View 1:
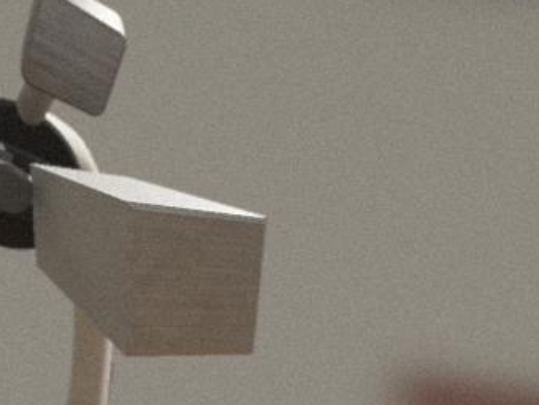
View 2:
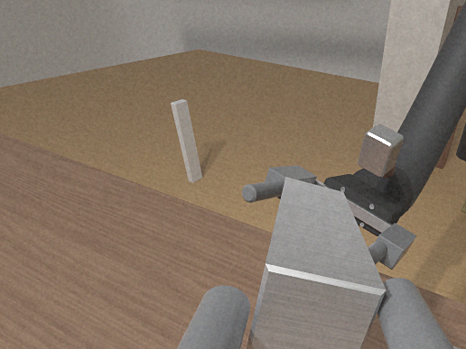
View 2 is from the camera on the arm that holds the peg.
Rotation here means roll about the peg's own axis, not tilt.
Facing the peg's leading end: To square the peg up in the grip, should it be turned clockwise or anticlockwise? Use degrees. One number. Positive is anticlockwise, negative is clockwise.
-17
